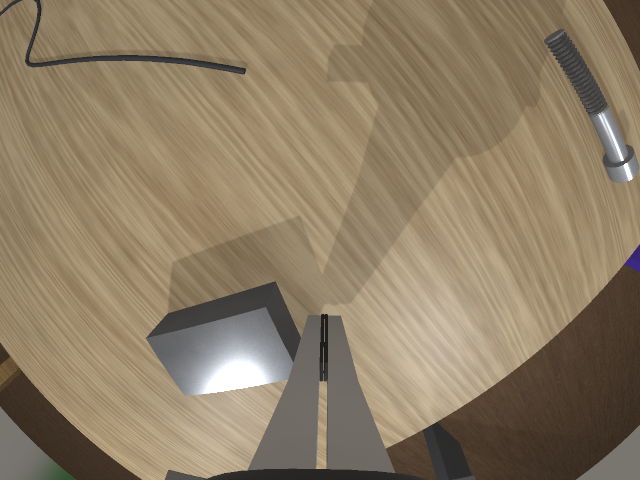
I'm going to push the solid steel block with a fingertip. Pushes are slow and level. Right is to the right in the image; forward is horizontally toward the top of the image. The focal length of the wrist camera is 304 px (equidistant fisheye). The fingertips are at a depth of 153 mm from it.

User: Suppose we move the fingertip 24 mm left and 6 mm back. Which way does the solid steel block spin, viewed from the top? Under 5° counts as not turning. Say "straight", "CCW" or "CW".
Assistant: straight

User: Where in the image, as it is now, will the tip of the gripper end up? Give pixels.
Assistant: [279, 332]

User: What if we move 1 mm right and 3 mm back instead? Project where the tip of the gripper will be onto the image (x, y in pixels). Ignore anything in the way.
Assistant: [325, 328]

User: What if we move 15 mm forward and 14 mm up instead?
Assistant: [324, 313]
